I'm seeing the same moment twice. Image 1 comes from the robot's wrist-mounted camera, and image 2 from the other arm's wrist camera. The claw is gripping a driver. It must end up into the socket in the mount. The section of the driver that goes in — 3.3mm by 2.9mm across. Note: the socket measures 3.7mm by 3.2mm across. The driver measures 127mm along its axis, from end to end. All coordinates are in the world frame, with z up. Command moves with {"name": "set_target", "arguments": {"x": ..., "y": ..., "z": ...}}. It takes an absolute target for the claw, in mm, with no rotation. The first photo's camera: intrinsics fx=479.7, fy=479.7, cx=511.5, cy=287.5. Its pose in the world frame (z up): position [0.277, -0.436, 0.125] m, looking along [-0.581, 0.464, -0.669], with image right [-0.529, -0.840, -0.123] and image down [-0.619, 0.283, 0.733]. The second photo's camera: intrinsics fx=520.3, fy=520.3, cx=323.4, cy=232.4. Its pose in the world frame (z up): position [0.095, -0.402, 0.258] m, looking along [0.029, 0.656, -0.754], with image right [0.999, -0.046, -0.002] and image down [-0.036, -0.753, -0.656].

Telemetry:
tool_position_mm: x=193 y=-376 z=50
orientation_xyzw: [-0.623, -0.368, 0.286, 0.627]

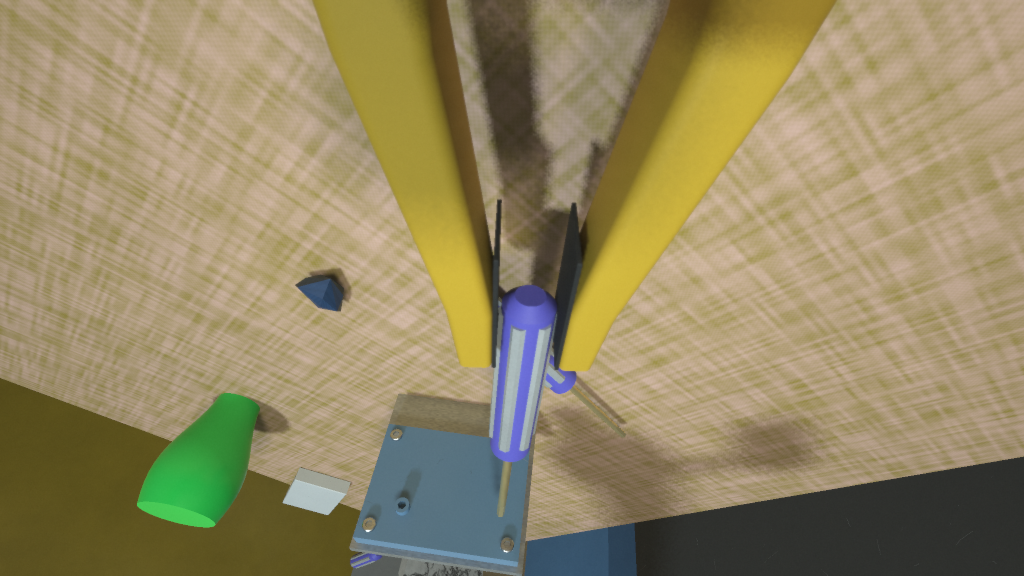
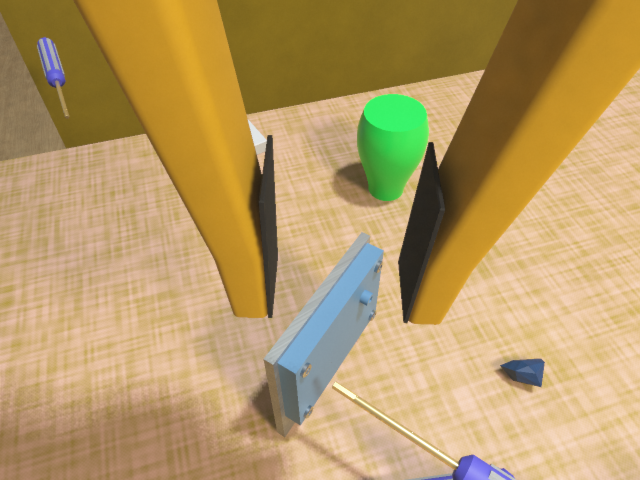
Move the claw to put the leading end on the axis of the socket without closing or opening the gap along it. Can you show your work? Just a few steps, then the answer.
Now at x=193 y=-376 z=50
Move by x=25 y=36 z=0
x: 193 + 25 = 218
y: -376 + 36 = -340
z: 50 + 0 = 50
Answer: {"name": "set_target", "arguments": {"x": 218, "y": -340, "z": 50}}
